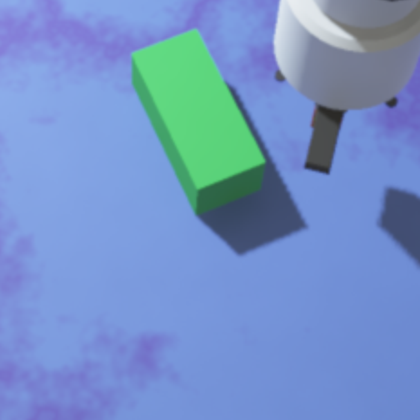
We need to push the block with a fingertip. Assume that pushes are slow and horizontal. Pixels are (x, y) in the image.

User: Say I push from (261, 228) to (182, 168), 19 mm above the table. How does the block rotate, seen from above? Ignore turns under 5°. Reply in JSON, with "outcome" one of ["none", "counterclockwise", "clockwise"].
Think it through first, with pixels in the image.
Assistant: In the image, it goes mostly left.
The center of mass is at (195, 121). Projected to the push's height, it's at (196, 117).
The push's line passes below the center of mass.
Pushing left, below the center of mass, turns it clockwise.
Answer: {"outcome": "clockwise"}
